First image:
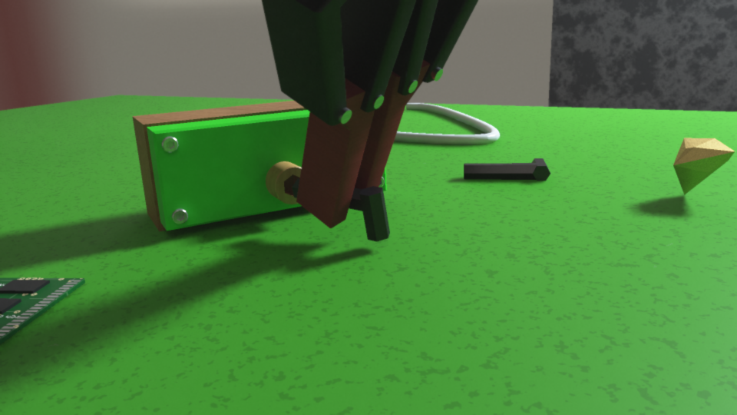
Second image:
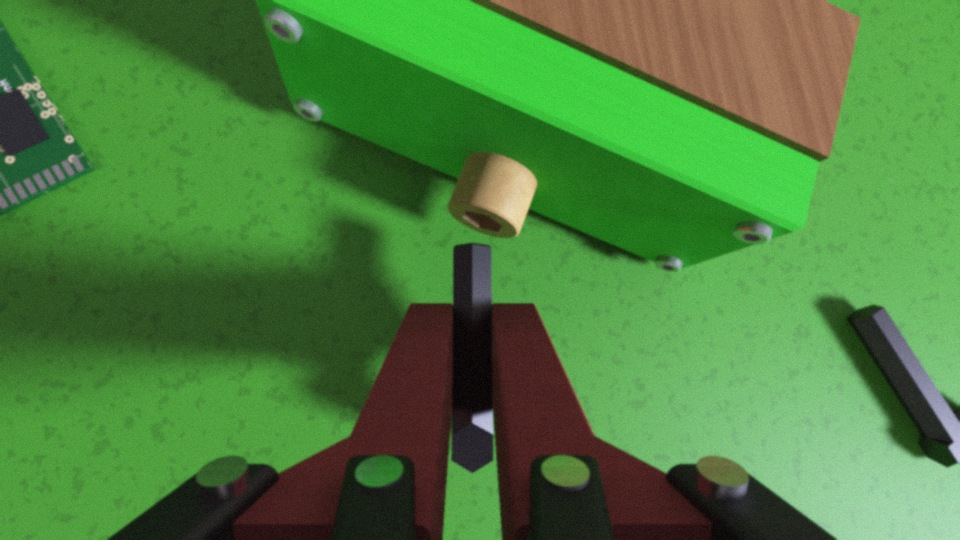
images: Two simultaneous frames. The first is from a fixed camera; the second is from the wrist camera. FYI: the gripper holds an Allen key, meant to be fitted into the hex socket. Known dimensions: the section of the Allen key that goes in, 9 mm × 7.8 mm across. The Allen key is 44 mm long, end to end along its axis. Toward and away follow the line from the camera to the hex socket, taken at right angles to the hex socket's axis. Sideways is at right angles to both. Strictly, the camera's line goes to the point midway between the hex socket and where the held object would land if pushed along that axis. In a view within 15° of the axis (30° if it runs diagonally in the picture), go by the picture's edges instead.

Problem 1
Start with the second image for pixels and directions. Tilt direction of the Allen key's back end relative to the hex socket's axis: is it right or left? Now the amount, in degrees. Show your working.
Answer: Tip at (472, 247)
30 mm back along its center line: (472, 394)
If it were straight, that would be at (418, 384)
The difference has a component of 53.8 px right
At about 5.08 px/mm, that's 53.8 / 5.08 = 10.6 mm
Its back end leans asin(10.6 / 30) = 21° that way, so its tip points left
Answer: 21° right
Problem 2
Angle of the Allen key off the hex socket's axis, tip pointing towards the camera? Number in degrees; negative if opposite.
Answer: 1
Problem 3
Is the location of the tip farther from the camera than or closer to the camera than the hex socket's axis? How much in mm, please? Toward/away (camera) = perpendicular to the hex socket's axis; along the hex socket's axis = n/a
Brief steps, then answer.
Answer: The second image: tip at (472, 247), hex socket at (482, 221)
The first image: tip at (299, 188), hex socket at (293, 185)
Let g be the gap along the axis, d the offset away from the second image's camera, and s the offset to the right in the second image
s ≈ 0.0 mm
In the second image it looks 5.7 mm out along the axis: 0.95 g + 0.32 d = 5.7
In the first image it looks -0.1 mm across the axis (down is positive): 0.76 d - 0.64 s = -0.1
Solving: g = 6.0 mm, d = -0.1 mm
Answer: 0.1 mm closer
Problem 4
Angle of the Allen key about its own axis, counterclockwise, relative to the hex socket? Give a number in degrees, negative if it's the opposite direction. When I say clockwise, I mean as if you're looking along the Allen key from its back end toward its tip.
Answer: 10
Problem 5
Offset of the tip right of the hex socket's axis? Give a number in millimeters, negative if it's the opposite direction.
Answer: 0.0
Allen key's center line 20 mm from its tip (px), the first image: (334, 195)
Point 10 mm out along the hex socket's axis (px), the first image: (302, 190)
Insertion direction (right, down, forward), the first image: [-0.47, -0.23, 0.85]
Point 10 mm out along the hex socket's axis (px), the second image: (465, 264)
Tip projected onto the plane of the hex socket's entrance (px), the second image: (482, 221)
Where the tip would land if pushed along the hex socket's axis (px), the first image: (293, 185)
